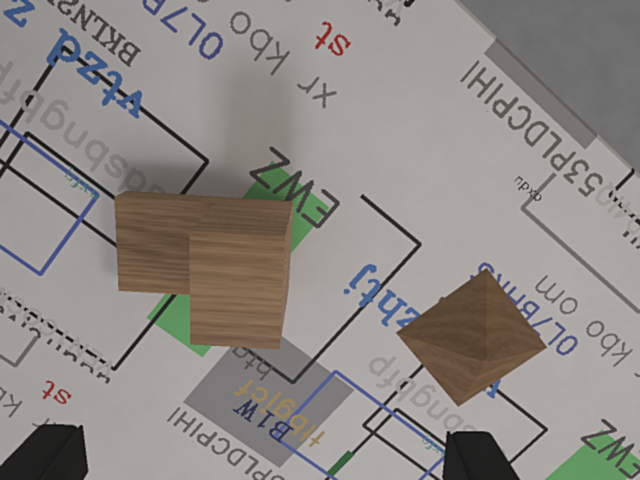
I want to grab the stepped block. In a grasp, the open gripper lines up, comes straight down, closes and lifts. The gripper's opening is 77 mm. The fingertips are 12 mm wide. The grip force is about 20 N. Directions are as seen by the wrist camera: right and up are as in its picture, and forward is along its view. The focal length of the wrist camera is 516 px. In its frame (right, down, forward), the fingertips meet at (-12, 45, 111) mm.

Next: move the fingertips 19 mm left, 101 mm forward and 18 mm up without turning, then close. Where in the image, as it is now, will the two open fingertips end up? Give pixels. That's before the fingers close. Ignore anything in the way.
(150, 305) and (338, 308)

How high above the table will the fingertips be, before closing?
48 mm

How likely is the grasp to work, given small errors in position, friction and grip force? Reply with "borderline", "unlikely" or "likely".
likely

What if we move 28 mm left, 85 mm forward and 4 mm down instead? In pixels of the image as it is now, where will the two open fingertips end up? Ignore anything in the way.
(113, 368) and (316, 372)

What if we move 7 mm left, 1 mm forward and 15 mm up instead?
(55, 378) and (409, 384)

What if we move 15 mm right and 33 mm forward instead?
(193, 400) and (469, 405)
